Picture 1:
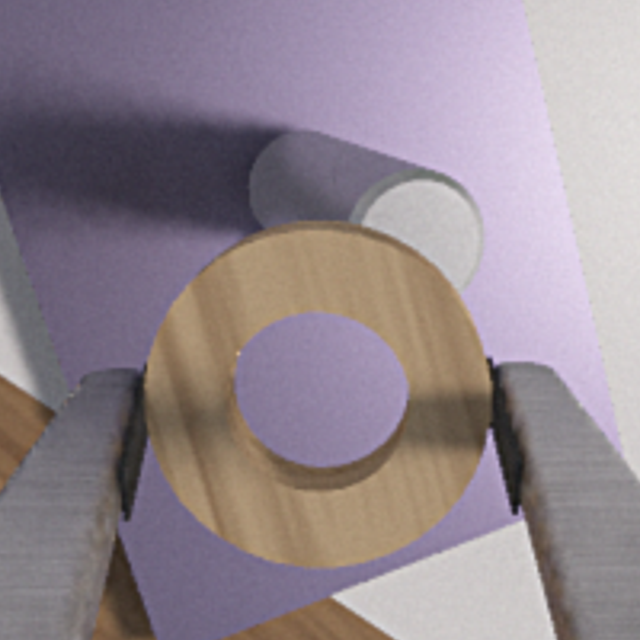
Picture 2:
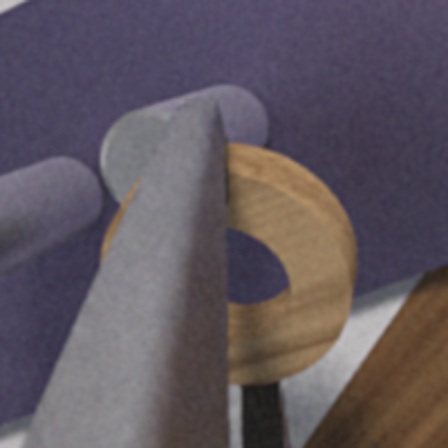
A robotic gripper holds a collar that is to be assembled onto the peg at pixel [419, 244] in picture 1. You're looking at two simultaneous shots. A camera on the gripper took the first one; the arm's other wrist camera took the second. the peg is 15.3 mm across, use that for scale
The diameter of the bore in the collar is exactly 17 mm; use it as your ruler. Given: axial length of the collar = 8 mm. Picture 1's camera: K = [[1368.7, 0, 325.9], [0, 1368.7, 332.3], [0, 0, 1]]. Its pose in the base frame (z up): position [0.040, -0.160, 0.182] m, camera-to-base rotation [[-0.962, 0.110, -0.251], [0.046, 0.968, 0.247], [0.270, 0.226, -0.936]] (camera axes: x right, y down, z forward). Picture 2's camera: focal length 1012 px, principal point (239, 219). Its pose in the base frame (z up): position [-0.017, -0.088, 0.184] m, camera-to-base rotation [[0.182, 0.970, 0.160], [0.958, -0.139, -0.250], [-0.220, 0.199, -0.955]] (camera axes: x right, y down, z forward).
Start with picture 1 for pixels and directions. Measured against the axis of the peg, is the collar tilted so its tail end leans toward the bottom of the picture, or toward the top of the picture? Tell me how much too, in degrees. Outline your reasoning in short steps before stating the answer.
Leading end at (321, 382)
10 mm back along its center line: (315, 409)
If it were straight, that would be at (351, 411)
The difference has a component of 3.6 px toward the top of the picture
At about 10.65 px/mm, that's 3.6 / 10.65 = 0.3 mm
Its tail end leans asin(0.3 / 10) = 2° that way, so its leading end points toward the bottom of the picture
Answer: Up, 2°
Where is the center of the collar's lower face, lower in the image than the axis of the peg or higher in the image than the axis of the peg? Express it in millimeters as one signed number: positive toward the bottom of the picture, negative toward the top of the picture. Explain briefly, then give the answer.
Leading end at (321, 382), peg at (419, 244)
Gap along the axis ≈ 6.1 mm
Pushed straight on, it lands at (305, 367)
Its miss has a component of 115.4 px toward the bottom of the picture
Scale that way ≈ 9.64 px/mm
Offset = 115.4 / 9.64 = 12.0 mm
Answer: 12.0
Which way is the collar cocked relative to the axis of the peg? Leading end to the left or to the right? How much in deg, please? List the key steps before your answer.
Leading end at (321, 382)
10 mm back along its center line: (315, 409)
If it were straight, that would be at (351, 411)
The difference has a component of 34.1 px to the left
At about 10.72 px/mm, that's 34.1 / 10.72 = 3.2 mm
Its tail end leans asin(3.2 / 10) = 19° that way, so its leading end points to the right
Answer: Right, 19°
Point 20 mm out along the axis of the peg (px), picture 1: (495, 282)
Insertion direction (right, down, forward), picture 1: [-0.27, -0.23, 0.94]
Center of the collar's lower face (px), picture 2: (236, 251)
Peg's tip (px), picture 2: (150, 164)
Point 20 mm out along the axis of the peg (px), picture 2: (99, 189)
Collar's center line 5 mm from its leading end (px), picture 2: (228, 272)
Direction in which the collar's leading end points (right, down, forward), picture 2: [0.20, -0.50, 0.84]
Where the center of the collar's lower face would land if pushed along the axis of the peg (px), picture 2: (246, 241)
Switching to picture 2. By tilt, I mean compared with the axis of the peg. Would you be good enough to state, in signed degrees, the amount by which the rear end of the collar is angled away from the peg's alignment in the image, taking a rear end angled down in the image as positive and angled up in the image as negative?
+19°
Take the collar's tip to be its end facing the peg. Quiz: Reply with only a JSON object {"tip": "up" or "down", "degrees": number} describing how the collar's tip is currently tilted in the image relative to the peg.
{"tip": "up", "degrees": 19}
